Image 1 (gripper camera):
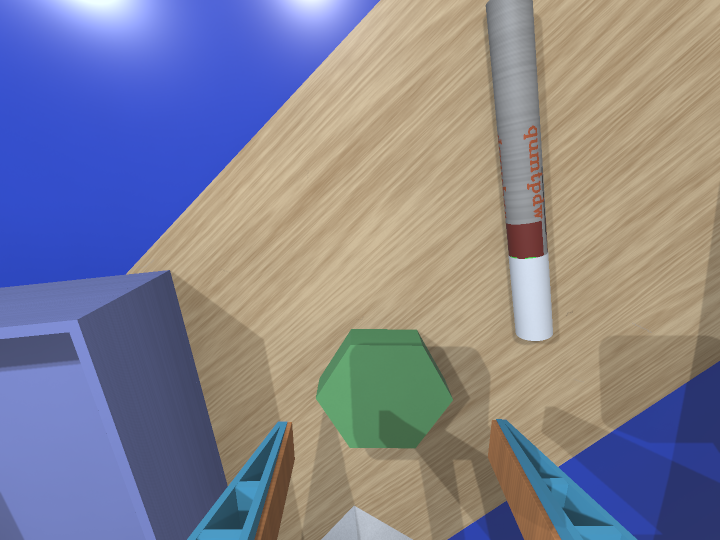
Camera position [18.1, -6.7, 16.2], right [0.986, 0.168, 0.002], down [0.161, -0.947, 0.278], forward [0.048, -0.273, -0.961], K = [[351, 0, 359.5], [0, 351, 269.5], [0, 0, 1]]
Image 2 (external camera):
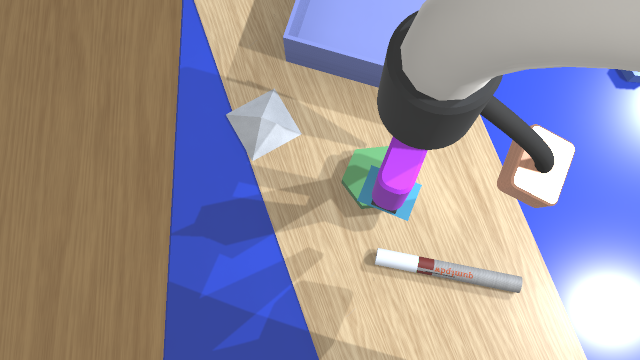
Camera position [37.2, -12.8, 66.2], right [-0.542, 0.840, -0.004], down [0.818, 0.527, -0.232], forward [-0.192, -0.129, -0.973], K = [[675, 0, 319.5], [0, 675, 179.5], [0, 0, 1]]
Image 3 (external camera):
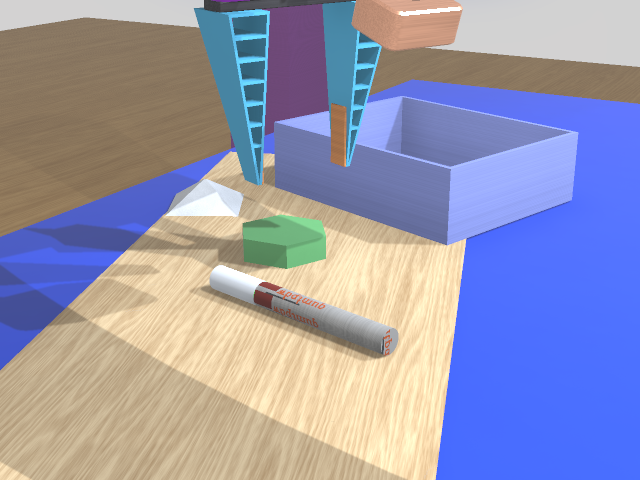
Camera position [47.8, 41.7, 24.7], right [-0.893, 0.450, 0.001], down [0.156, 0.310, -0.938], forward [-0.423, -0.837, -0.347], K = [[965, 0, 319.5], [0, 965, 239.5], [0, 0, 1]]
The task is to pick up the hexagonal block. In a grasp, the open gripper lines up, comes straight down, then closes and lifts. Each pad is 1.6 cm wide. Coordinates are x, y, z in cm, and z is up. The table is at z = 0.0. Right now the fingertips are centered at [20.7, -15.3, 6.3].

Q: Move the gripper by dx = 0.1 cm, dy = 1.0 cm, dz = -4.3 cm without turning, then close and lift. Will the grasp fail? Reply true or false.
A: true
